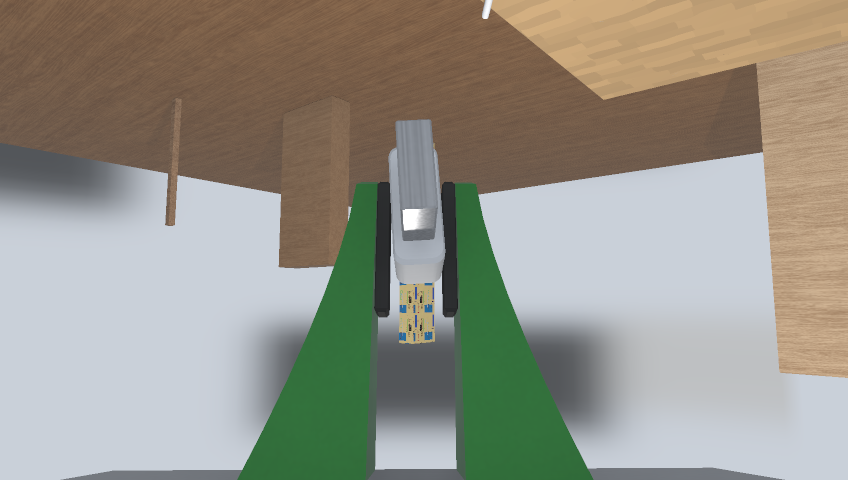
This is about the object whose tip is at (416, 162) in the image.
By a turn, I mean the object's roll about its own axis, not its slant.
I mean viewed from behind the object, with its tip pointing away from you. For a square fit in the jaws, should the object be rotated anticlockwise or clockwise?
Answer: anticlockwise

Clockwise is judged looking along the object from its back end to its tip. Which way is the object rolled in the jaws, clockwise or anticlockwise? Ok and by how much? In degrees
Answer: 4° clockwise

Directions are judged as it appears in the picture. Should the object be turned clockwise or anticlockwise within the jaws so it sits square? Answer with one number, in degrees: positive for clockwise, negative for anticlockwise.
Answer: 4
